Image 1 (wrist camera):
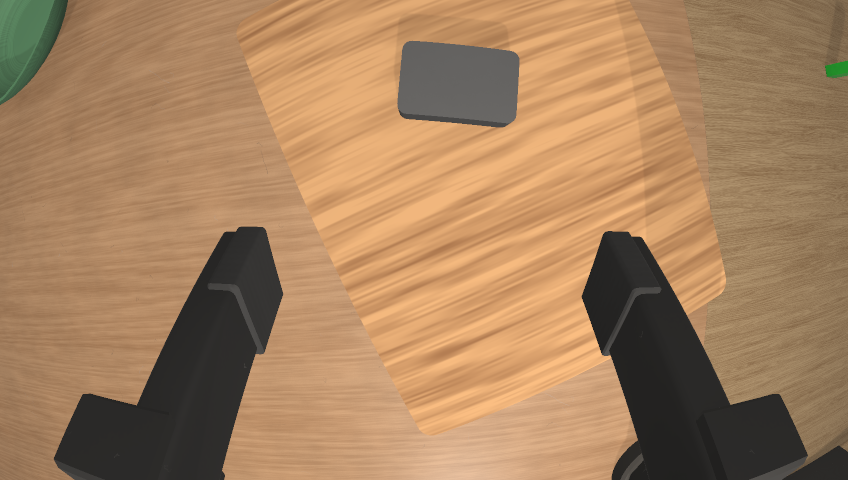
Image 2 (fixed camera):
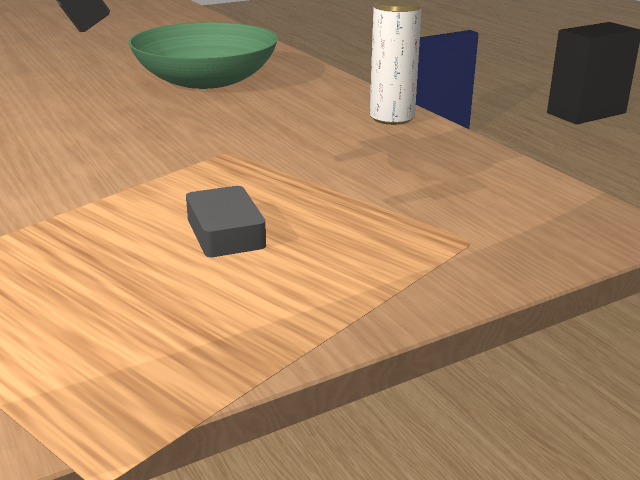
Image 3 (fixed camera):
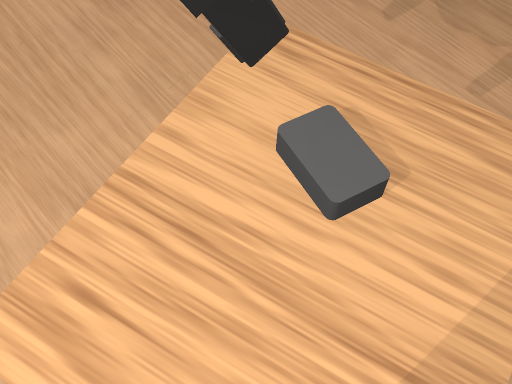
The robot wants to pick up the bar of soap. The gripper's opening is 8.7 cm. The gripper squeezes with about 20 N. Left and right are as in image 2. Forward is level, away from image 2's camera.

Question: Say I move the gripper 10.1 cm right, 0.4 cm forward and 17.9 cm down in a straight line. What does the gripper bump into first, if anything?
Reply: The bar of soap
